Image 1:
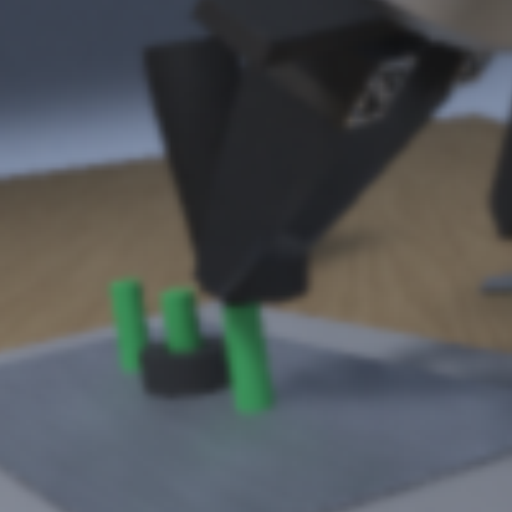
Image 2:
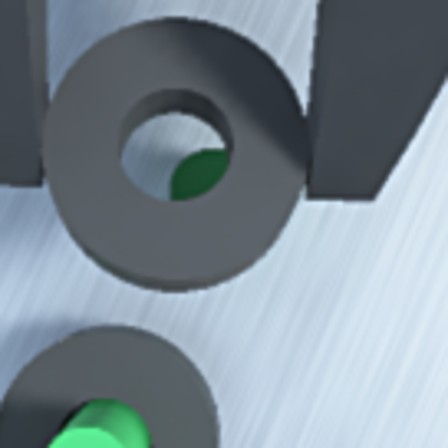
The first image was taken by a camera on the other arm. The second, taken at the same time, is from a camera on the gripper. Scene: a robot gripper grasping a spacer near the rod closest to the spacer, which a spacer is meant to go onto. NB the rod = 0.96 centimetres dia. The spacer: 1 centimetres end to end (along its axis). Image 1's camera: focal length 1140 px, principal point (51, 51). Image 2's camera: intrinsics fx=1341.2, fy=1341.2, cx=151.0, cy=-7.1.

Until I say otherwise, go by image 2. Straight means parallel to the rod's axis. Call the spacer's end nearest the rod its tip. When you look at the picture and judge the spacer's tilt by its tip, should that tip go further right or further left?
The tip should go further right.

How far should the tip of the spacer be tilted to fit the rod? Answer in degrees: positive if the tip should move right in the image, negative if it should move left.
+4.4°

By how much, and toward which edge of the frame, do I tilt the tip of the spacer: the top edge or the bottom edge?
10.8° toward the top edge

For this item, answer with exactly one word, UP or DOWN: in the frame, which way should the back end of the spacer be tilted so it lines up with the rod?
DOWN

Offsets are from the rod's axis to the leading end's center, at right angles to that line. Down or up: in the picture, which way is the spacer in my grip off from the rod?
up

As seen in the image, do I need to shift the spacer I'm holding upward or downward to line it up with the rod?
downward

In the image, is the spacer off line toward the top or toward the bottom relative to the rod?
Toward the top

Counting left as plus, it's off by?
4 mm
